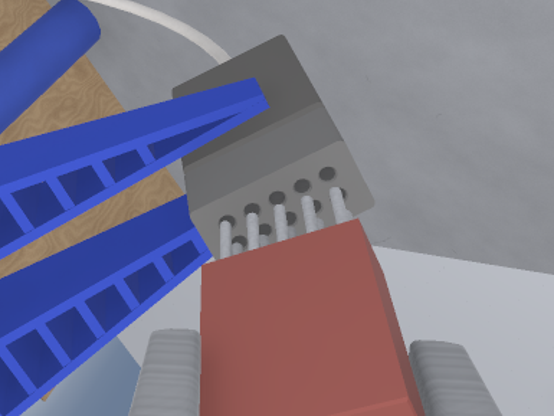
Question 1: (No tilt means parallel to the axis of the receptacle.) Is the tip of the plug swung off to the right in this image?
Yes.
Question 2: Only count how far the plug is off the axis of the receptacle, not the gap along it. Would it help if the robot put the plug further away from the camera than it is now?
Yes
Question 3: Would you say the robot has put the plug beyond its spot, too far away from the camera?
No
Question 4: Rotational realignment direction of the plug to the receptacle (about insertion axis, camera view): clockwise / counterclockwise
counterclockwise
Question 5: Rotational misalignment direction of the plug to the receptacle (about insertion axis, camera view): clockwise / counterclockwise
clockwise
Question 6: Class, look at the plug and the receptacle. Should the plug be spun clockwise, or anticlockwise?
anticlockwise
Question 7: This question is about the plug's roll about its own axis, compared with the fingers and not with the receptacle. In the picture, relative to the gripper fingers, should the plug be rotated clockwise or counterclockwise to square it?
It should be rotated clockwise.
